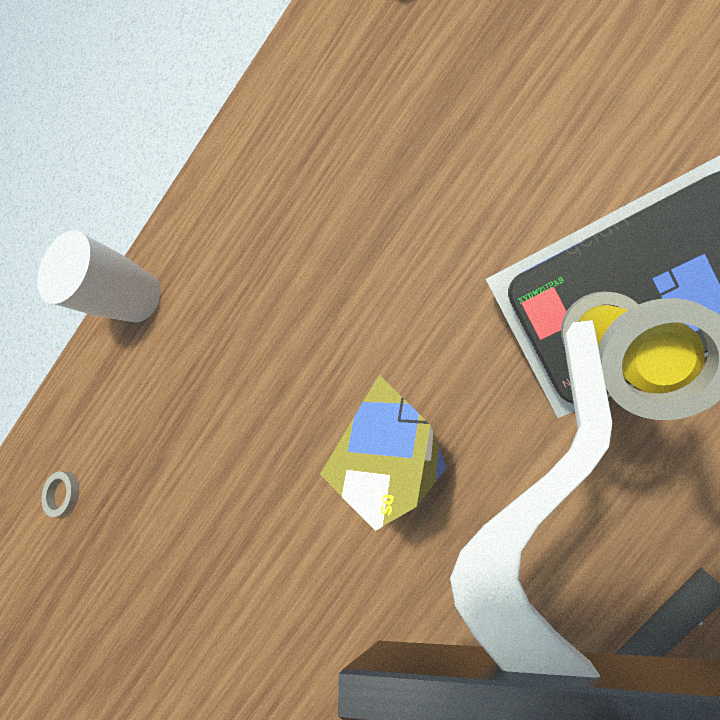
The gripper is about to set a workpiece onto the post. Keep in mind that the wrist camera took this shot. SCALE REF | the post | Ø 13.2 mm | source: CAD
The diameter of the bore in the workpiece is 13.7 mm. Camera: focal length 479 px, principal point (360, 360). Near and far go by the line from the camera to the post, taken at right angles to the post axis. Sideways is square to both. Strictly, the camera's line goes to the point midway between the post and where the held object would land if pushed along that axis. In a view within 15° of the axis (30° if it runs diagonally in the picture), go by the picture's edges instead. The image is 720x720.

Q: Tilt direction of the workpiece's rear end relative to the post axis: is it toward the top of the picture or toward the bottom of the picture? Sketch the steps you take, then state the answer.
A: Leading end at (660, 356)
10 mm back along its center line: (683, 377)
If it were straight, that would be at (685, 367)
The difference has a component of 10.0 px toward the bottom of the picture
At about 7.05 px/mm, that's 10.0 / 7.05 = 1.4 mm
Its rear end leans asin(1.4 / 10) = 8° that way, so its leading end points toward the top of the picture
So: down
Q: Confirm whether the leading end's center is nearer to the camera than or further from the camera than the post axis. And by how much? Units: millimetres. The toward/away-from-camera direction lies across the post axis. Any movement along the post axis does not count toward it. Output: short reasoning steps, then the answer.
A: Leading end at (660, 356), post at (665, 359)
Gap along the axis ≈ 1.6 mm
Pushed straight on, it lands at (657, 354)
Its miss has a component of 9.6 px nearer to the camera
Scale that way ≈ 6.27 px/mm
Offset = 9.6 / 6.27 = 1.5 mm
So: 1.5 mm nearer
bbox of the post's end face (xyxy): [635, 332, 696, 385]
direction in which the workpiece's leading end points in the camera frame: [0.24, -0.32, 0.92]
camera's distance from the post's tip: 9.7 cm
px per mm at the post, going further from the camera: 6.3
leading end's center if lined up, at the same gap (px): (669, 360)
